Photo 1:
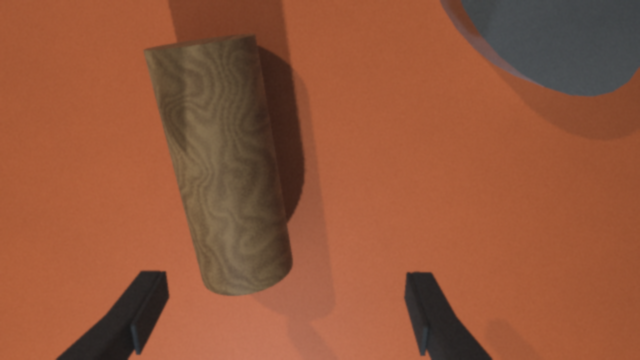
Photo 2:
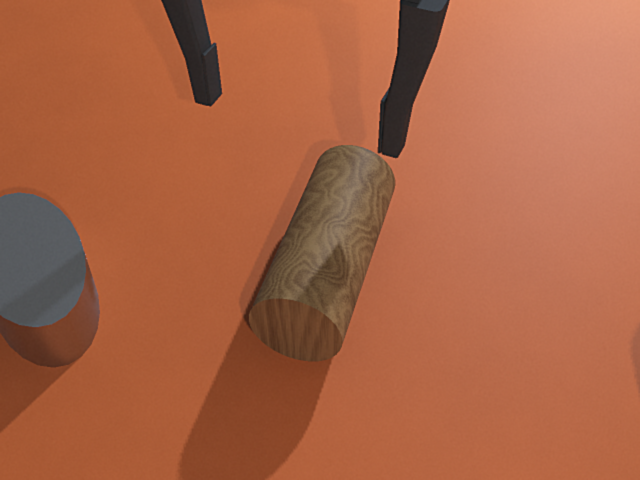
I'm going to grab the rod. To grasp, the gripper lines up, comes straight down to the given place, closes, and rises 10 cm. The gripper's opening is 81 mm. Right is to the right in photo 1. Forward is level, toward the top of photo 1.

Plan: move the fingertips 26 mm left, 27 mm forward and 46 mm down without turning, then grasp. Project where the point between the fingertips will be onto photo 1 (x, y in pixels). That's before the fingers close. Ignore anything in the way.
(230, 163)

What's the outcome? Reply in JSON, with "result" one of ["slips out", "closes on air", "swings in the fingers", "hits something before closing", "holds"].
{"result": "holds"}
